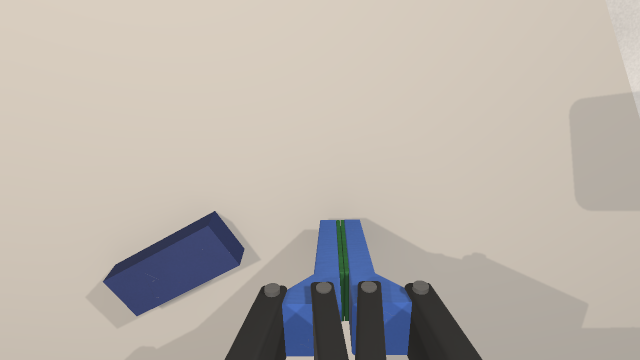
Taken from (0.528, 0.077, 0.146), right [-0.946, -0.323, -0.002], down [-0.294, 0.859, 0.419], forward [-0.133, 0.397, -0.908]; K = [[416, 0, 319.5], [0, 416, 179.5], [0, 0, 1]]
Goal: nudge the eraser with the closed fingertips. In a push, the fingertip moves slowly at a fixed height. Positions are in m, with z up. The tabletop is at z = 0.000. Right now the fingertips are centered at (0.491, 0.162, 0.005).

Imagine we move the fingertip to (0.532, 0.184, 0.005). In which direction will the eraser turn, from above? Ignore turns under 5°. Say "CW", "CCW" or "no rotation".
no rotation
